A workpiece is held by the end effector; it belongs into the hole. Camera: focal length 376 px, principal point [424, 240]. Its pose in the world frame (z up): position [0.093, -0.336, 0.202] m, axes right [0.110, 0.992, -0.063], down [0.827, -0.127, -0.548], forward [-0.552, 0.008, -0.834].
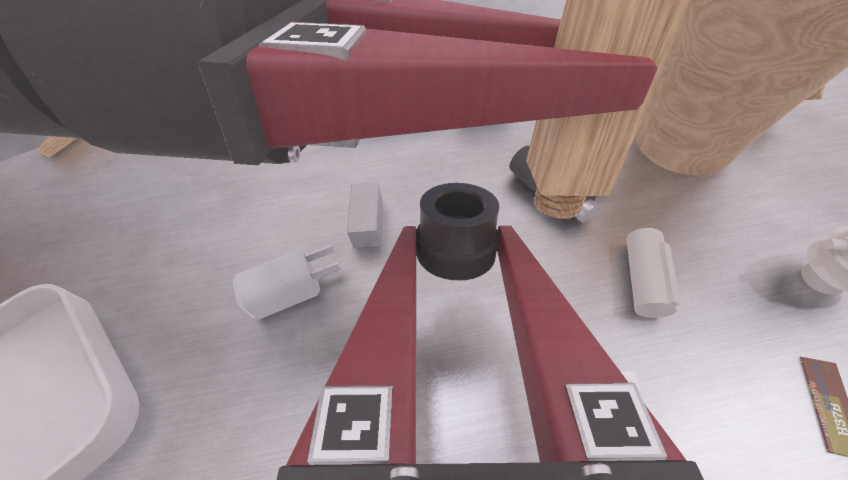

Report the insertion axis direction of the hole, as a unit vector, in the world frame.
[0.29, -0.09, -0.95]
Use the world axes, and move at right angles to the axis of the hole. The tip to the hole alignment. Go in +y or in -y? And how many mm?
-y, 31.4 mm
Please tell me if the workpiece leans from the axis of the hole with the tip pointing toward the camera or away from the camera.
Away
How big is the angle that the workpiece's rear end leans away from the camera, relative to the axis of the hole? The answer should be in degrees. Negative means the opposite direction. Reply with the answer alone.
-2
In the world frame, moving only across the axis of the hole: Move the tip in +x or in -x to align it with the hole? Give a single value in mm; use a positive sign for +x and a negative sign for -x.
-9.2
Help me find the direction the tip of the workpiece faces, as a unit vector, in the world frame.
[0.24, -0.11, -0.96]
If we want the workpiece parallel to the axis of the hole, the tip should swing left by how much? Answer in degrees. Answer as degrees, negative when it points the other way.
-2
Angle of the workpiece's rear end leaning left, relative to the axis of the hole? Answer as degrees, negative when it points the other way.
-2
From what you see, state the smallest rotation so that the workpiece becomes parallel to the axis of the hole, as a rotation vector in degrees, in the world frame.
[1, -3, 1]
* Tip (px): [556, 205]
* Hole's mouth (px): [459, 203]
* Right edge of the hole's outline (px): [483, 206]
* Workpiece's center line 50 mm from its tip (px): [608, 42]
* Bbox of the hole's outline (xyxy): [435, 190, 483, 217]
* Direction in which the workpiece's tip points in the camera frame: [-0.02, 0.74, 0.67]
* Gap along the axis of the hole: 3.1 mm
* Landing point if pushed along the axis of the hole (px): [554, 212]
